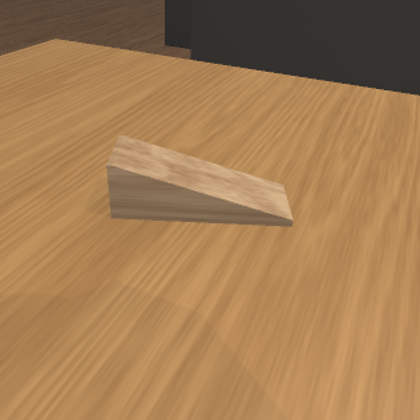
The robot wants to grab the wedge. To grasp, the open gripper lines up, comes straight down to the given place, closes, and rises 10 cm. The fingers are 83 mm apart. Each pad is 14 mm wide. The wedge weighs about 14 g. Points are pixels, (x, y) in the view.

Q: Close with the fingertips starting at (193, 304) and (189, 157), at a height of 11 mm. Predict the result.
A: It's held firmly, and lifts cleanly.
